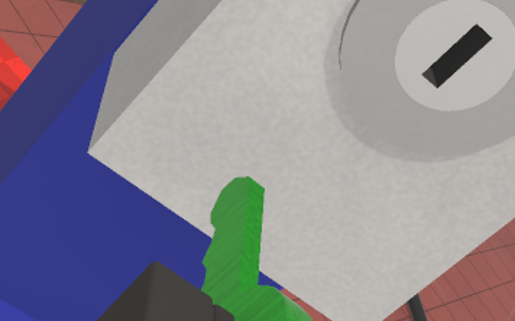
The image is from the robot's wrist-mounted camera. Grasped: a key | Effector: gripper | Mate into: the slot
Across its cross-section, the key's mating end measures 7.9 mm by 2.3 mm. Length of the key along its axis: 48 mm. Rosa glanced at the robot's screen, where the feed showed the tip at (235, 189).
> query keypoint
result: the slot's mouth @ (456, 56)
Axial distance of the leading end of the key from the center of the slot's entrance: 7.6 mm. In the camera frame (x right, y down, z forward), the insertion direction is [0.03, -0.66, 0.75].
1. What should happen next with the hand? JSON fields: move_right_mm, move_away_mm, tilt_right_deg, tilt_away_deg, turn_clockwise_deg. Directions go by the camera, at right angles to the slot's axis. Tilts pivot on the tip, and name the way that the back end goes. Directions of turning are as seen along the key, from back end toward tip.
{"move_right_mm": 26.6, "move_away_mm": -9.8, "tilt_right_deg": 1, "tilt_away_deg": 2, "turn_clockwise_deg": -1}

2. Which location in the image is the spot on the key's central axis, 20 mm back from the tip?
(223, 296)

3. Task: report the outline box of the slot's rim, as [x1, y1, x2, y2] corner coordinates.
[421, 23, 492, 88]

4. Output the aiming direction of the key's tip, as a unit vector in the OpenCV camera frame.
[0.06, -0.64, 0.77]

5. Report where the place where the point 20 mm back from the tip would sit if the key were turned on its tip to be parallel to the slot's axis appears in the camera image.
(228, 300)

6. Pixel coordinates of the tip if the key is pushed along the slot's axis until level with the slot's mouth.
(237, 154)

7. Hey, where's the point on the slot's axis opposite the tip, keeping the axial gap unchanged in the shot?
(465, 89)
